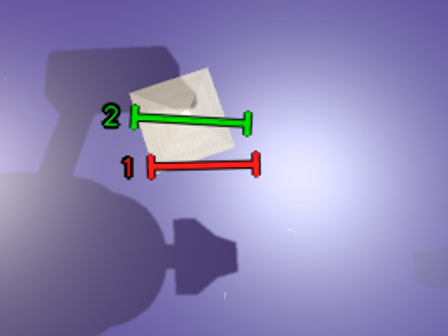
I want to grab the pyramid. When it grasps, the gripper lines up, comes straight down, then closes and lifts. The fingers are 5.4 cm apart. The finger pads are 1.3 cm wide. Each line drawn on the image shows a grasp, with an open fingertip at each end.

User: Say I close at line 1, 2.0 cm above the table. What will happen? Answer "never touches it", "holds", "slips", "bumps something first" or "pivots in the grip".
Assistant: never touches it
